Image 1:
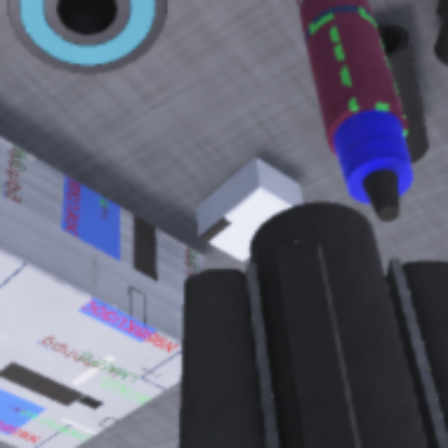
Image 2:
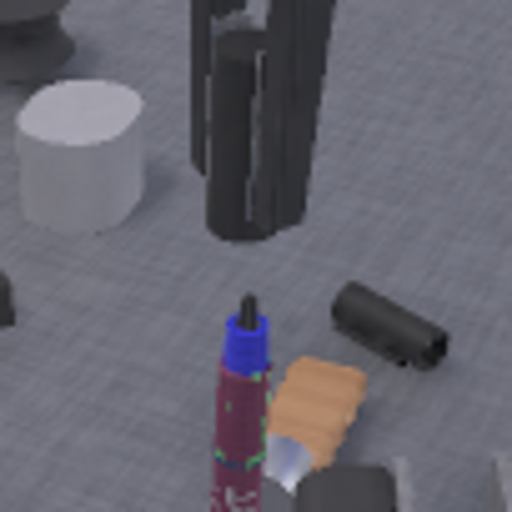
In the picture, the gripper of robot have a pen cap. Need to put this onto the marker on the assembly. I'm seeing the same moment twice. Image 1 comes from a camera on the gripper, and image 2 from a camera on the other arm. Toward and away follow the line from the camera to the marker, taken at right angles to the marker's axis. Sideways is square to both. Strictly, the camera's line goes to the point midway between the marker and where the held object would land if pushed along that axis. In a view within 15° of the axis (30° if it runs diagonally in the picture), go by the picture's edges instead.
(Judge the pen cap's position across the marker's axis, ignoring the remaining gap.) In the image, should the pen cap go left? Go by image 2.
No

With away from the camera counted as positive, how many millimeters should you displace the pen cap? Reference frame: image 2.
-11.4 mm

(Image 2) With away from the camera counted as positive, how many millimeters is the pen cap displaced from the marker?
11.4 mm
